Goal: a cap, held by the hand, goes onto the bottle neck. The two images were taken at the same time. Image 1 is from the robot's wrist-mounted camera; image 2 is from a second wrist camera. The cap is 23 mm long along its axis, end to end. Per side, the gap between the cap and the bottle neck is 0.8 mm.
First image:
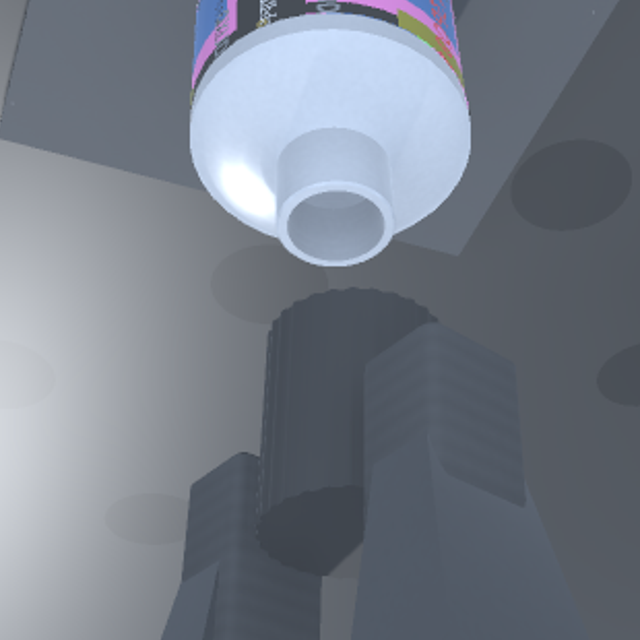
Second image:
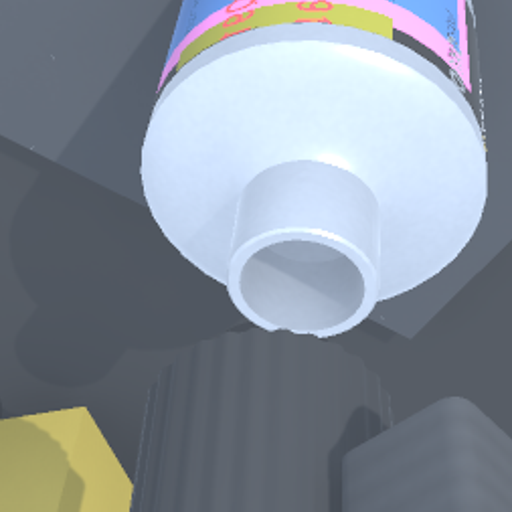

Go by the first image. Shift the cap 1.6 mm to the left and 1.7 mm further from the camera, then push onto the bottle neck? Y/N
No. That move goes the wrong way. Swing the cap's tail end 3° to the right and 4° nearer to the camera, pivoting on its leading end. Move the cap 1.6 mm to the left and 1.7 mm nearer to the camera. Then guide it straight on.

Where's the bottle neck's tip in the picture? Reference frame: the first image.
[336, 226]

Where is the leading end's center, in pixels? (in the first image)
[357, 343]

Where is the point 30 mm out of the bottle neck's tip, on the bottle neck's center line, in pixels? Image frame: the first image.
[346, 440]

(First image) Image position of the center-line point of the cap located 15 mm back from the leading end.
[355, 464]

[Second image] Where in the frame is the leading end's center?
[268, 420]

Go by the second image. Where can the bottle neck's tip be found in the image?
[301, 286]

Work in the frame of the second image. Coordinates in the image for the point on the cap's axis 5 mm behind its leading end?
[266, 472]

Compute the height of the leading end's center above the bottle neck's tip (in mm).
16.1

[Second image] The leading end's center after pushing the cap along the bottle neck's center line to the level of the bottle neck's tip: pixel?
[286, 270]

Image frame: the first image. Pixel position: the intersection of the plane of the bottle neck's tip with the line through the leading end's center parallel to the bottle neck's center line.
[351, 236]

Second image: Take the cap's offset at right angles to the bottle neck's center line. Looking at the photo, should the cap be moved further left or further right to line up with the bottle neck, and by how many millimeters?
Further right, 1.5 mm

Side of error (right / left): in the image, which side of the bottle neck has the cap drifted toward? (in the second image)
Left

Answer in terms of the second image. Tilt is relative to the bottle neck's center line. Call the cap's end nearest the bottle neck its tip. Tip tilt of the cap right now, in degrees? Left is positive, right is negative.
+3°

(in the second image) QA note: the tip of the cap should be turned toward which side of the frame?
Right
